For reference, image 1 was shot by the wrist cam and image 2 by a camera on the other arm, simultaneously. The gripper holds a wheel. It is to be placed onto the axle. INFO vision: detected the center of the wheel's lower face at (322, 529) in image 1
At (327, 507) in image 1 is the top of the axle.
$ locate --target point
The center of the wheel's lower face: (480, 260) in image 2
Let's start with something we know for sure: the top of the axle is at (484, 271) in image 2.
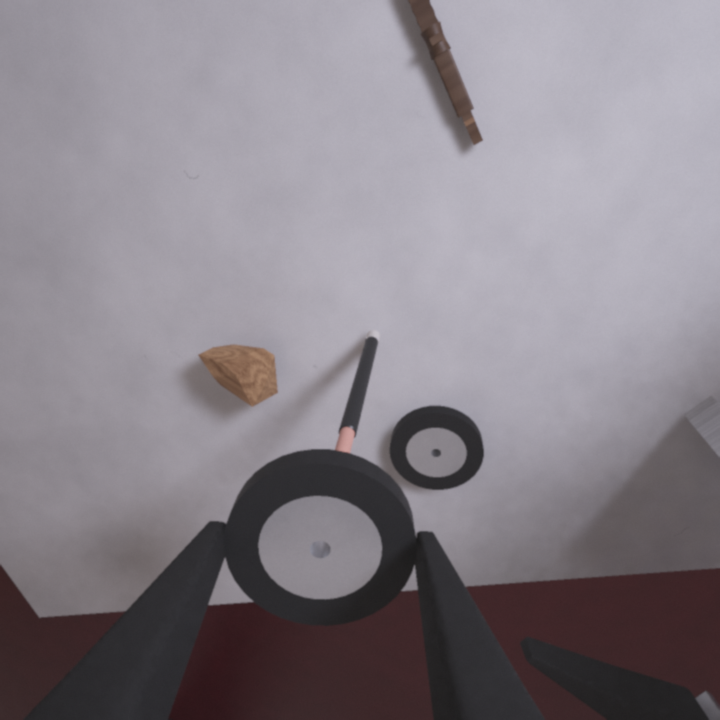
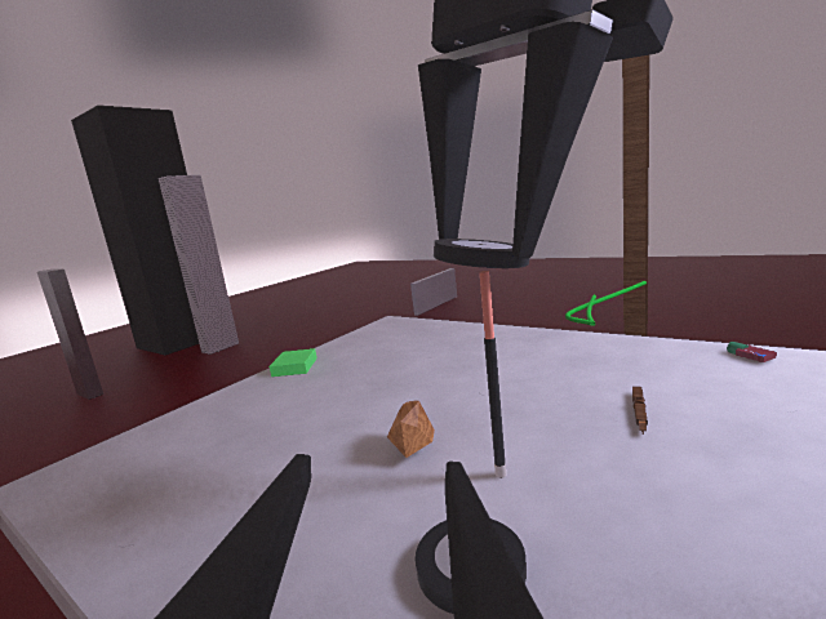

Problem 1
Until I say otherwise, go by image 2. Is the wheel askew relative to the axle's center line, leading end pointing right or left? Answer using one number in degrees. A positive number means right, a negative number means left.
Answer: -10
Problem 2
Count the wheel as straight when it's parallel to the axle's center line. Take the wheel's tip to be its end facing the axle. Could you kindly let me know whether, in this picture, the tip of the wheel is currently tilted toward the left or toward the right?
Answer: The tip is tilted toward the left.
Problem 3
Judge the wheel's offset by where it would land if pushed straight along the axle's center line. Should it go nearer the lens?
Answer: No
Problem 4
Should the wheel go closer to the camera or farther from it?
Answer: Farther
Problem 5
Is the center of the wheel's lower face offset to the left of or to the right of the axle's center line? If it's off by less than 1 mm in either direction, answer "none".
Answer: Left
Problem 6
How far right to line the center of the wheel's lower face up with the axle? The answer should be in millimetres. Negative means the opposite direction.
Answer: 2
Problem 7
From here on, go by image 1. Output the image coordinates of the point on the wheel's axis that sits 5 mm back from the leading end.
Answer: (321, 539)
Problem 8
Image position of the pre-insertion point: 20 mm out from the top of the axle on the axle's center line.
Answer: (314, 553)
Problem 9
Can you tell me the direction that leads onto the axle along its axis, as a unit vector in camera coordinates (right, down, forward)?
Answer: [0.13, -0.43, 0.89]
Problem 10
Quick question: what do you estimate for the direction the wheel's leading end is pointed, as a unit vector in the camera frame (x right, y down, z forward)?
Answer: [0.01, -0.31, 0.95]
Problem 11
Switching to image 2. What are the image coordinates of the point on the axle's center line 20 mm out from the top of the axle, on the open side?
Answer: (481, 239)
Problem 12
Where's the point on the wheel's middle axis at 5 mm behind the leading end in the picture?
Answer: (481, 252)
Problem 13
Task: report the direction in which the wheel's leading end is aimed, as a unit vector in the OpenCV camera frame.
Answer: [-0.06, 0.97, 0.25]
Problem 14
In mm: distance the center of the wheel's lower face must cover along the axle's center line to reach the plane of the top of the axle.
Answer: 8 mm
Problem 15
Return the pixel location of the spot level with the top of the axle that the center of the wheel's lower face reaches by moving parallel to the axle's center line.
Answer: (481, 272)
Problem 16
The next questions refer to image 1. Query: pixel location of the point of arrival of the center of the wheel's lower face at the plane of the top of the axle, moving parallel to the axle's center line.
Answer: (327, 512)
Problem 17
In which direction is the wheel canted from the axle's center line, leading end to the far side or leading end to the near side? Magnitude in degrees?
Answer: Far side, 9°
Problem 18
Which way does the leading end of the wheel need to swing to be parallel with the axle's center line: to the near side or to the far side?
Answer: Near side
